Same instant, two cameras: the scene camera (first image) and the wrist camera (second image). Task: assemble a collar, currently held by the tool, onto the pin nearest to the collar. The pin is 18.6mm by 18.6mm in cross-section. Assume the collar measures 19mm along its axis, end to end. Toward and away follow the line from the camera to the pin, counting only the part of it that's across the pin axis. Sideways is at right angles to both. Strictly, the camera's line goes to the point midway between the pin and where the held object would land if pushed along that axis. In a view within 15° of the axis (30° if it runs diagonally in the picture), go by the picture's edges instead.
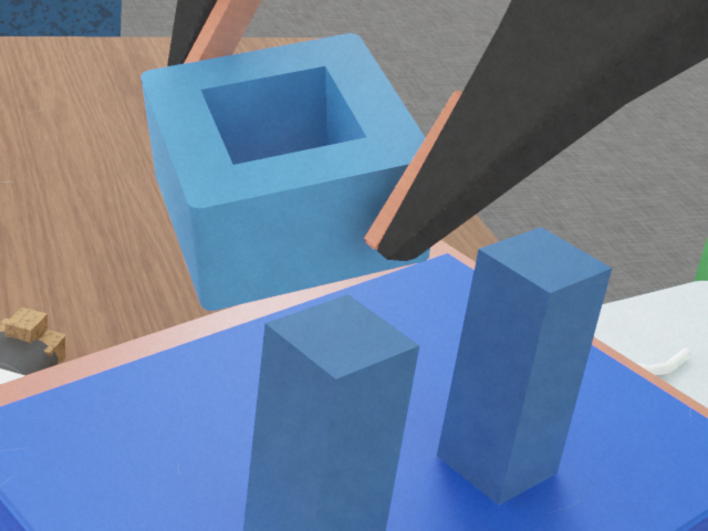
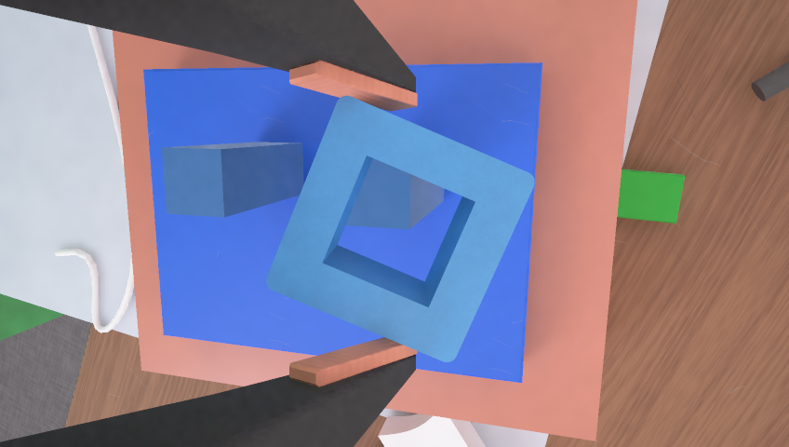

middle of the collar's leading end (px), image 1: (287, 214)
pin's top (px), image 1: (342, 334)
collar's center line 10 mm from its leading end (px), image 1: (284, 162)
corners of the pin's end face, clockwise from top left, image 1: (264, 323), (348, 294), (419, 345), (335, 379)
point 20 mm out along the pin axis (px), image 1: (357, 230)
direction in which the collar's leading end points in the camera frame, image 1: [0.01, 0.74, 0.67]
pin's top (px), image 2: (373, 190)
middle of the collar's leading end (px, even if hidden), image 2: (399, 219)
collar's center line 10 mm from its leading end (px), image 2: (398, 226)
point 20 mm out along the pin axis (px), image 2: (346, 202)
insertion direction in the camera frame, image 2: [0.26, -0.18, 0.95]
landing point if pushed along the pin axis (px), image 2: (425, 202)
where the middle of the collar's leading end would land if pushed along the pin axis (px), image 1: (272, 350)

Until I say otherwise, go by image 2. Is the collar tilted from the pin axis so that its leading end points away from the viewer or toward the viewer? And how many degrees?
13.8 deg away

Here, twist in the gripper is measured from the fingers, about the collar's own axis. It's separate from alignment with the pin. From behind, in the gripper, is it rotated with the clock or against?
with

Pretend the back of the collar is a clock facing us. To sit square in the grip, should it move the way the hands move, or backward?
It should move backward, 23.1°.

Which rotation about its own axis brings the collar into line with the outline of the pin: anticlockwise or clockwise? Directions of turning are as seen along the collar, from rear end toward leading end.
anticlockwise

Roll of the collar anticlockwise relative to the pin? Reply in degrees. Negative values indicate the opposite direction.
-21.6

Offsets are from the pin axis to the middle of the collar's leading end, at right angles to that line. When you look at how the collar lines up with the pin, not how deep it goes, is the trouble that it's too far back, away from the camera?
No

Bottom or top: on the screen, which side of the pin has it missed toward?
bottom

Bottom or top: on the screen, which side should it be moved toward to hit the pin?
top

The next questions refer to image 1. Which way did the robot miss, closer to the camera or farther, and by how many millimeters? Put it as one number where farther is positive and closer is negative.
-7.4 mm

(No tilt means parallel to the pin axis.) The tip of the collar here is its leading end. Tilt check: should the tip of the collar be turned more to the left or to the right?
left

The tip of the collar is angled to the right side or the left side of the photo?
It is angled to the right side.
